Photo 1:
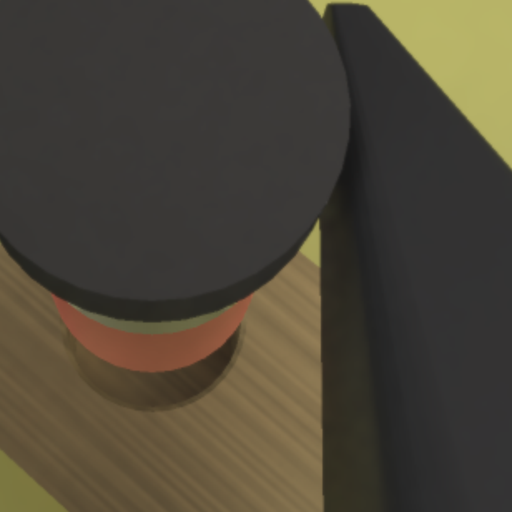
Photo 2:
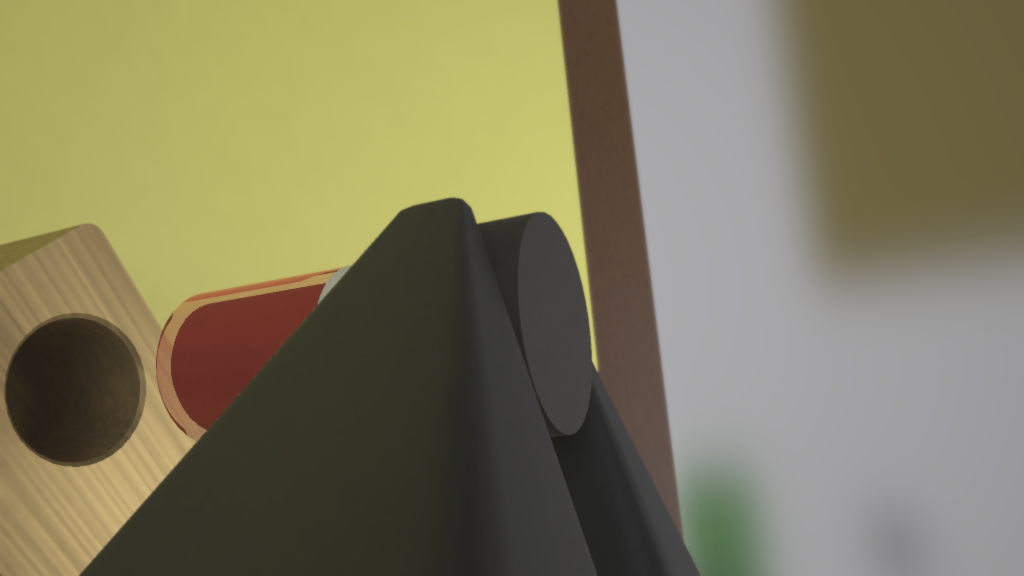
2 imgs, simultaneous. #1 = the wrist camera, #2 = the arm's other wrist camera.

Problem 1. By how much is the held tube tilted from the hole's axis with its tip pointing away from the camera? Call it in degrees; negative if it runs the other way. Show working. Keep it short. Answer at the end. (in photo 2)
Tip at (213, 368)
30 mm back along its center line: (408, 342)
If it were straight, that would be at (407, 341)
The difference has a component of 0.2 px farther from the camera
At about 4.18 px/mm, that's 0.2 / 4.18 = 0.0 mm
Its rear end leans asin(0.0 / 30) = 0° that way
=> 0
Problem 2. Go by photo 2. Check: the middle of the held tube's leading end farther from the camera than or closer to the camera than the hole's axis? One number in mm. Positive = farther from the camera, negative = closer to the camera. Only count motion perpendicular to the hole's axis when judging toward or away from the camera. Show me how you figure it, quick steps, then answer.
Tip at (213, 368), hole at (82, 388)
Gap along the axis ≈ 24.8 mm
Pushed straight in, it lands at (82, 386)
Its miss has a component of 0.2 px farther from the camera
Scale that way ≈ 6.31 px/mm
Offset = 0.2 / 6.31 = 0.0 mm
=> 0.0
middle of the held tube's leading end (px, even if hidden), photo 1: (152, 269)
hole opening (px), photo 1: (153, 315)
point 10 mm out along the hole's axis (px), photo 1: (153, 299)
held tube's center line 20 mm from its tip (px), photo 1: (153, 219)
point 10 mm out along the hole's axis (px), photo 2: (132, 381)
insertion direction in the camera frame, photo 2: [-0.92, 0.15, 0.36]
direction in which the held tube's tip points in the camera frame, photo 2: [-0.92, 0.14, 0.35]
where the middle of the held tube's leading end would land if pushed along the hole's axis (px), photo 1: (153, 313)
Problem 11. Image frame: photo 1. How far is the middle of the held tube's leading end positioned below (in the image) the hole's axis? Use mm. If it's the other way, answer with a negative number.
-0.3
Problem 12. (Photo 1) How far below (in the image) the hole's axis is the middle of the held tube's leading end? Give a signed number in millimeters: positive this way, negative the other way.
-0.3
